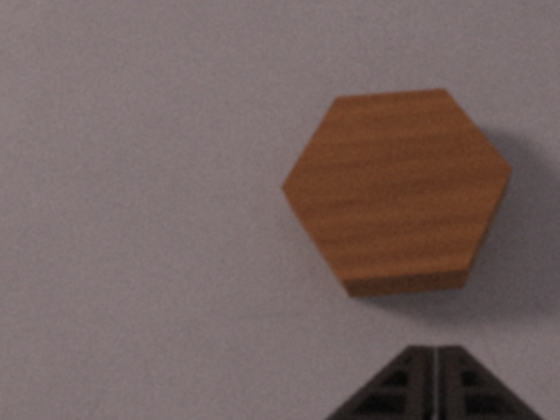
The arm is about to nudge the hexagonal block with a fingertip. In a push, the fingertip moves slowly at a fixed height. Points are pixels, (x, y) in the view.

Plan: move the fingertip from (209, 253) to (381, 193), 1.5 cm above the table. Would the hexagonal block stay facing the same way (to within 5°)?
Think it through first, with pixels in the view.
In the view, it goes mostly right.
The center of mass is at (398, 190).
The push's line passes through the center of mass.
Pushing right, through the center of mass, slides it with almost no turn.
Answer: Yes.
